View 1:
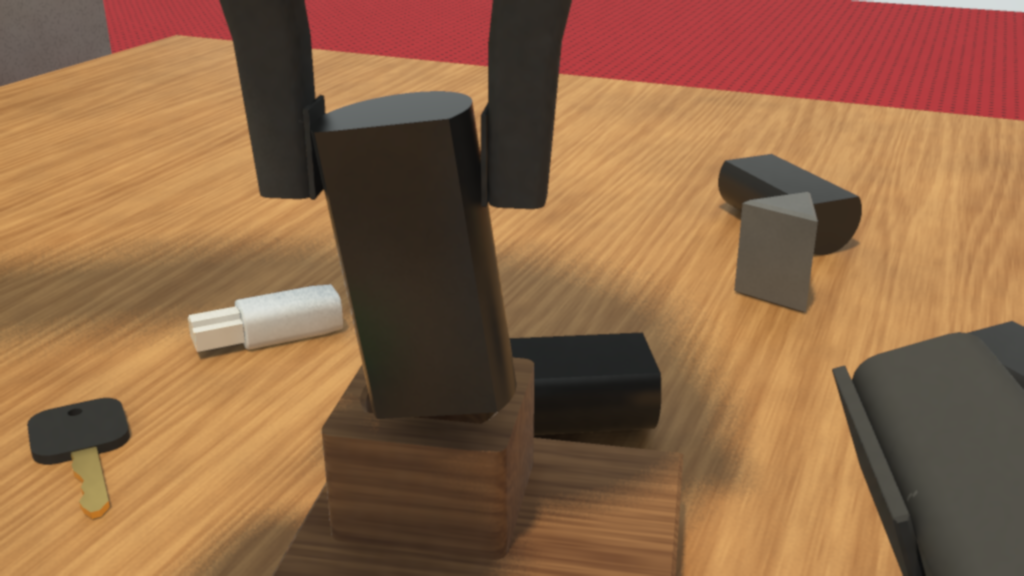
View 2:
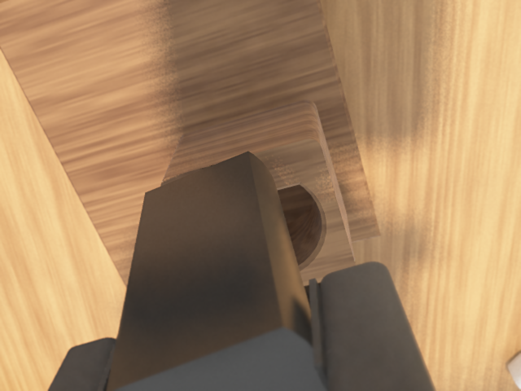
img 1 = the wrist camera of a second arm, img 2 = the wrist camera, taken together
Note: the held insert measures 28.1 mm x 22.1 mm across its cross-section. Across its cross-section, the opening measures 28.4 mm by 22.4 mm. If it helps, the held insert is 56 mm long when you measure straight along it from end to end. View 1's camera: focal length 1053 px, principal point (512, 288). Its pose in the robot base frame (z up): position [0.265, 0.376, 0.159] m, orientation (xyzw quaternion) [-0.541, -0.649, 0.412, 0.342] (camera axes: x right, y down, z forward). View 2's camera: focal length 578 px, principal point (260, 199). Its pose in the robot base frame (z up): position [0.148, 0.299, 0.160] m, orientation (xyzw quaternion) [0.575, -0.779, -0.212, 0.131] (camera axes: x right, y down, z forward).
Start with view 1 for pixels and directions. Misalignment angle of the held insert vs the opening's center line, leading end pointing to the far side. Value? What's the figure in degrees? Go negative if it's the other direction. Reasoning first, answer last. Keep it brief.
If it were straight, the held insert would be seen about 59° from end-on
It's seen about 62° from end-on
Its tail end leans 62 - 59 = 3° to the far side, so its leading end points to the near side
So: -3
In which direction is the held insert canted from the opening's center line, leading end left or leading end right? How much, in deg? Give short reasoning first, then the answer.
Leading end at (444, 393)
50 mm back along its center line: (397, 144)
If it were straight, that would be at (436, 144)
The difference has a component of 38.8 px left
At about 5.8 px/mm, that's 38.8 / 5.8 = 6.7 mm
Its tail end leans asin(6.7 / 50) = 8° that way, so its leading end points right
So: 8° right
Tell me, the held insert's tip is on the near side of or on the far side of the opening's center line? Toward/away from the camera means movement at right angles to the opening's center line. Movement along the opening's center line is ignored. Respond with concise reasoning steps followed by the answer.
View 1: leading end at (444, 393), opening at (433, 394)
View 2: leading end at (211, 203), opening at (261, 228)
Let g be the gap along the axis, d the offset away from view 1's camera, and s the offset to the right in view 1
s ≈ 2.2 mm
In view 1 it looks 0.1 mm out along the axis: 0.86 g + 0.51 d = 0.1
In view 2 it looks -10.7 mm across the axis (right is positive): 0.59 d - 0.81 s = -10.7
Solving: g = 9.1 mm, d = -15.1 mm
So: near side
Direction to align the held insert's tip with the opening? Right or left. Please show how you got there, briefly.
Leading end at (444, 393), opening at (433, 394)
Gap along the axis ≈ 9.2 mm
Pushed straight in, it lands at (445, 434)
Its miss has a component of 10.8 px right
Scale that way ≈ 4.95 px/mm
Offset = 10.8 / 4.95 = 2.2 mm
So: left
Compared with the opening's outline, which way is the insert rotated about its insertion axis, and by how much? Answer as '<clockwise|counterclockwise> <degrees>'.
counterclockwise 4
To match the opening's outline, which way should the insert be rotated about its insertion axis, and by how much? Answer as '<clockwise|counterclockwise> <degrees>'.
clockwise 4
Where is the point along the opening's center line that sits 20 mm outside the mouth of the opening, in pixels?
(430, 309)
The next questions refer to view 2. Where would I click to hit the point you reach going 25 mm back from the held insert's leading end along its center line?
(214, 269)
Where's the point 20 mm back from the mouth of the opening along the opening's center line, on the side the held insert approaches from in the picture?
(257, 280)
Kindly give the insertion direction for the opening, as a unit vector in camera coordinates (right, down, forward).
[0.04, -0.48, 0.88]
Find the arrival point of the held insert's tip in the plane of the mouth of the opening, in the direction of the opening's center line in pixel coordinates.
(216, 183)
